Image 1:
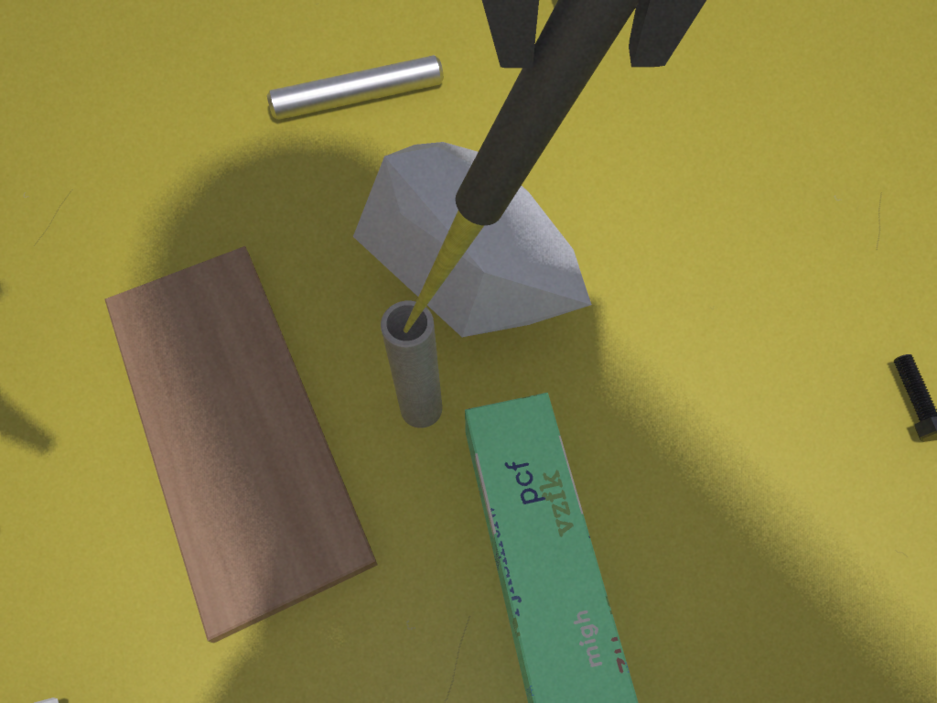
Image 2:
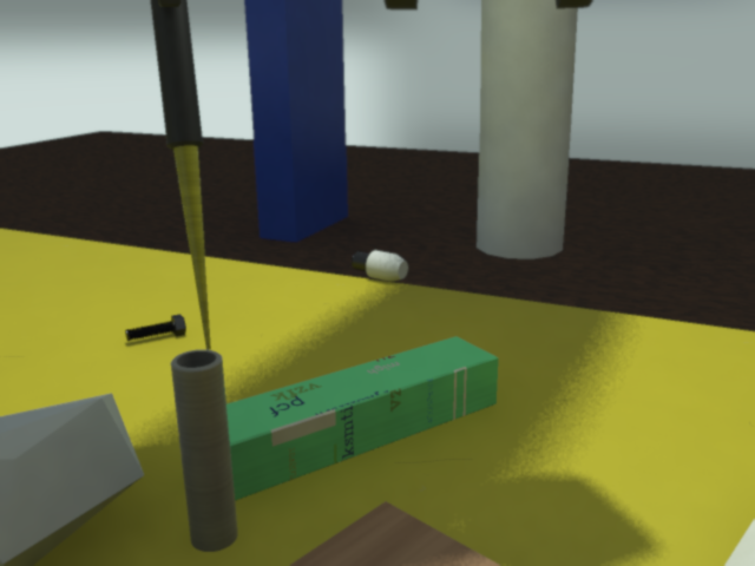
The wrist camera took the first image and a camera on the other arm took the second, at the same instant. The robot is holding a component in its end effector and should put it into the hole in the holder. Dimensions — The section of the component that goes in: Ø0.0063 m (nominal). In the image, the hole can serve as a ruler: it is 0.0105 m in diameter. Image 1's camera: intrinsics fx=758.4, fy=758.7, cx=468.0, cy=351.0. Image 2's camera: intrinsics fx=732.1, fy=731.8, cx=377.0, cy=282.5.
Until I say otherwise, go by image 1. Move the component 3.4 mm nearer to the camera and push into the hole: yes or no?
No. That move goes the wrong way. Tilt the component's back end 19° to the left and 5° further from the camera, pivoting on its leading end. Move the component 3.4 mm further from the camera. Then push it straight in.
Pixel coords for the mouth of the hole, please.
(407, 322)
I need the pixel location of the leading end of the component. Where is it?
(405, 330)
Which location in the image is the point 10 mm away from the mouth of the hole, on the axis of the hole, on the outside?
(403, 303)
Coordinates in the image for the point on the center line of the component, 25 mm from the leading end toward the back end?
(433, 282)
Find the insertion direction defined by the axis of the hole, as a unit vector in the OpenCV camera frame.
[0.01, 0.45, 0.89]
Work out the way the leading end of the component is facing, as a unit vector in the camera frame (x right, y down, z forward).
[-0.32, 0.41, 0.86]
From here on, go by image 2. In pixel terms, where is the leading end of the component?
(208, 349)
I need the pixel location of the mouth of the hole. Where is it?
(196, 359)
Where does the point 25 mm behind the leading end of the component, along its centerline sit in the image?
(198, 257)
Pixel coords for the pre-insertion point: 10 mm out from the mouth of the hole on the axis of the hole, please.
(193, 324)
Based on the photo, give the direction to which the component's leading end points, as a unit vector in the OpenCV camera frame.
[0.11, 0.99, 0.01]
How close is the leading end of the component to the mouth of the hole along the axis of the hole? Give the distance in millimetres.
2.3 mm
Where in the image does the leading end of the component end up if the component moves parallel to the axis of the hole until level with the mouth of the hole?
(209, 357)
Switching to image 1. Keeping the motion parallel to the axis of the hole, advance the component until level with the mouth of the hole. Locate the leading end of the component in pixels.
(406, 334)
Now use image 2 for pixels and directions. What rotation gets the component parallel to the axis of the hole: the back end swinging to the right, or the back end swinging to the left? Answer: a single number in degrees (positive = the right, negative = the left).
1
